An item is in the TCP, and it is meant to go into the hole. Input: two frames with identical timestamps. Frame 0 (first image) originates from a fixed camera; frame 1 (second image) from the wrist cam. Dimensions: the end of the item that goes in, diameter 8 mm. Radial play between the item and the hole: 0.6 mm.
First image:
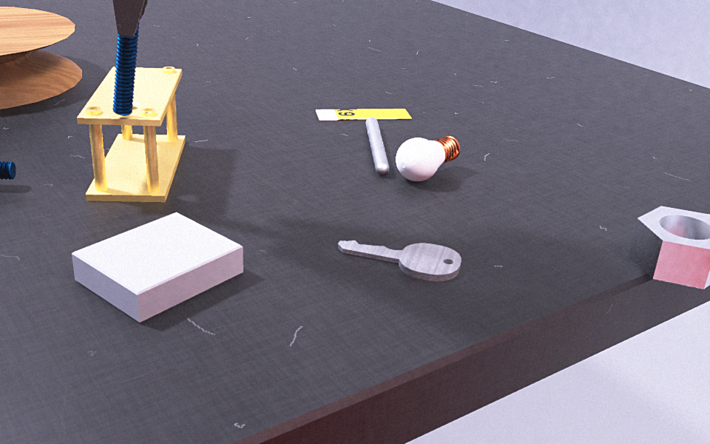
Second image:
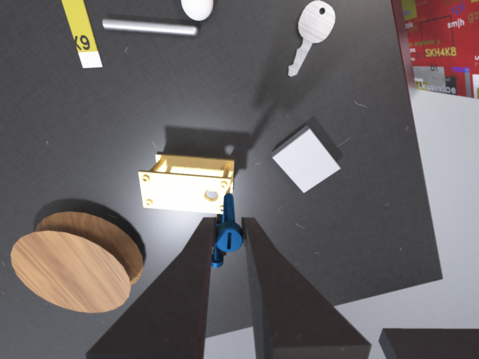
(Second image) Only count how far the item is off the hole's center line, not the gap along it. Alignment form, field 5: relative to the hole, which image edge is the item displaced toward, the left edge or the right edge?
Right edge
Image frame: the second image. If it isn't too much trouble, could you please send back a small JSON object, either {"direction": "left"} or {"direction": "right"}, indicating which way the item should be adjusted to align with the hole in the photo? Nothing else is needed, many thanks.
{"direction": "left"}
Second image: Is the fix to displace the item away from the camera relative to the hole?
Yes
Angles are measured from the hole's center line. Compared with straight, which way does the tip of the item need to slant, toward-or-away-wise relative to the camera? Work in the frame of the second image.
Toward the camera
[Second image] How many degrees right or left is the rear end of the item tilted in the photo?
4° right.
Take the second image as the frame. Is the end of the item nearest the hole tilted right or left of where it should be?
left
